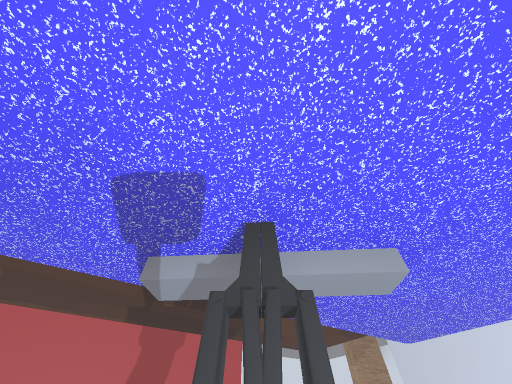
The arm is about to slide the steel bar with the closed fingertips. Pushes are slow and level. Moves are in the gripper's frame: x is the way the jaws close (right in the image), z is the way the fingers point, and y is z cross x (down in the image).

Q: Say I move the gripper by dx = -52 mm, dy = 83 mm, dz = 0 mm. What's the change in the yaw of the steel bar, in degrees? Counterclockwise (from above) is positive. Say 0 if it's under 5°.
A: 27

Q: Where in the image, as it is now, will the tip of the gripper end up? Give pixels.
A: [204, 287]
